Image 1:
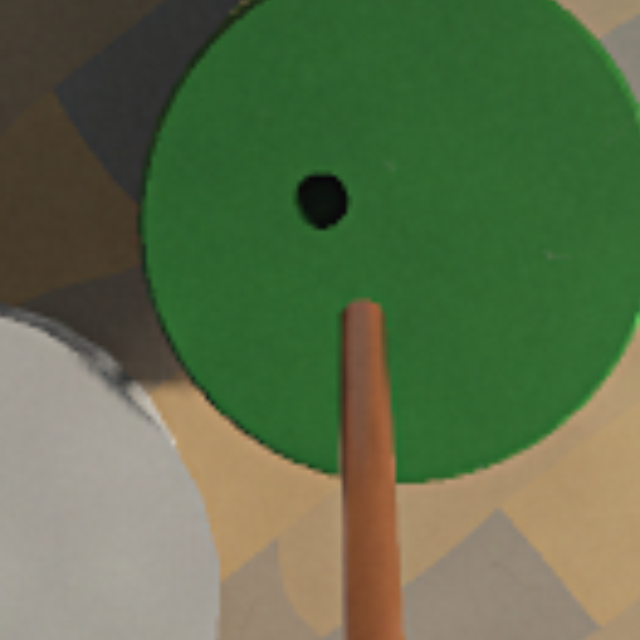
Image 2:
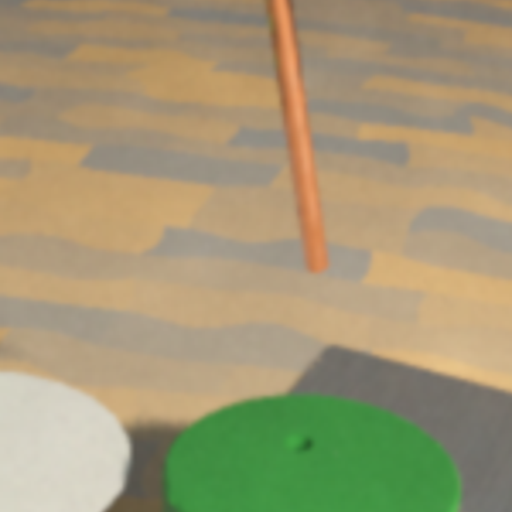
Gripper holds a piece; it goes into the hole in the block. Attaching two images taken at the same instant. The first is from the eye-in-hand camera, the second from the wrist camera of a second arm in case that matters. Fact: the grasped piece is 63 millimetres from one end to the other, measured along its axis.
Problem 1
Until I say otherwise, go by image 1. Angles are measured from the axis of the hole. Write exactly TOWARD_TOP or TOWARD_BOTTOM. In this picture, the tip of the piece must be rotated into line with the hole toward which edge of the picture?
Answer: TOWARD_BOTTOM
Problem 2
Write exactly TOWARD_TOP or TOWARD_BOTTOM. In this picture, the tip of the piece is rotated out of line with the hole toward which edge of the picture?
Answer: TOWARD_TOP
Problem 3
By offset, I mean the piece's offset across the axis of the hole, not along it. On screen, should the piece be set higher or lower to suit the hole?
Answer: higher
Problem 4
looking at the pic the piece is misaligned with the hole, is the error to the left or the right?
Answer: to the right
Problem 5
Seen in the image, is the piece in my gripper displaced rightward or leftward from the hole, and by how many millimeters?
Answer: Rightward, 4.4 mm
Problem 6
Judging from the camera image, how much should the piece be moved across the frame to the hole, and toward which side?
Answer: 4.4 mm toward the left
